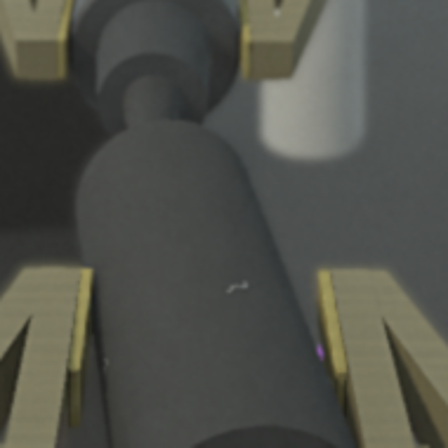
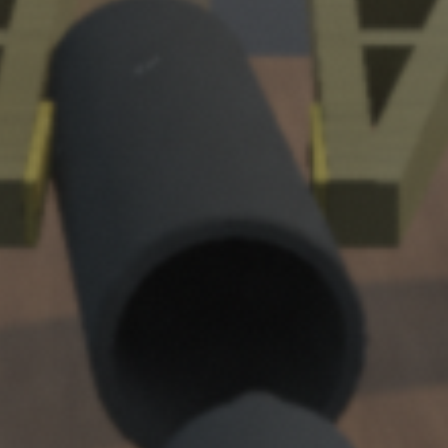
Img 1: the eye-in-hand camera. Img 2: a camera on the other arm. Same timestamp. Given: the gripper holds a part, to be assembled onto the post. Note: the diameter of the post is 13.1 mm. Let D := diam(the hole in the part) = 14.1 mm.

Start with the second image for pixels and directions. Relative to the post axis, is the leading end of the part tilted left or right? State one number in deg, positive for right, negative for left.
7

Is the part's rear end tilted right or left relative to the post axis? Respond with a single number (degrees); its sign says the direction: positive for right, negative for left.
-7

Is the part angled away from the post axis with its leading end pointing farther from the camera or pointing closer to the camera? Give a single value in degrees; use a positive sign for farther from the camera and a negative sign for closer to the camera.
0

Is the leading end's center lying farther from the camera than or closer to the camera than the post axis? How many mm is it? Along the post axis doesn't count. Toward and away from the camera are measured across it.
0.4 mm farther

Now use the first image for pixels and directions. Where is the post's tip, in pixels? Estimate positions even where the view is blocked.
[150, 143]

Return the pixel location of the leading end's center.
[164, 201]

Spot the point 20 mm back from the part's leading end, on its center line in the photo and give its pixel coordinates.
[193, 313]

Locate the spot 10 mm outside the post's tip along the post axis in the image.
[149, 188]

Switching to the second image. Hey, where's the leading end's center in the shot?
[230, 348]

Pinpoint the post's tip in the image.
[257, 426]

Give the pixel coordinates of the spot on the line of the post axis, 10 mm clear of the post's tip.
[255, 353]

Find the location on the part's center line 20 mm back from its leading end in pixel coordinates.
[190, 229]

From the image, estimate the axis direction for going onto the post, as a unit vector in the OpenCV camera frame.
[0.00, 0.19, -0.98]

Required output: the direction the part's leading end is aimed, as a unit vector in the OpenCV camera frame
[0.13, 0.19, -0.97]

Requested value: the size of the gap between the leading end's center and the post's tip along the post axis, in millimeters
11.7

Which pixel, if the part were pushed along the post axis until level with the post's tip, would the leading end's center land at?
[231, 433]

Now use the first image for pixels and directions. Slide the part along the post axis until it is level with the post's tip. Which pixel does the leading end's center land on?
[165, 147]
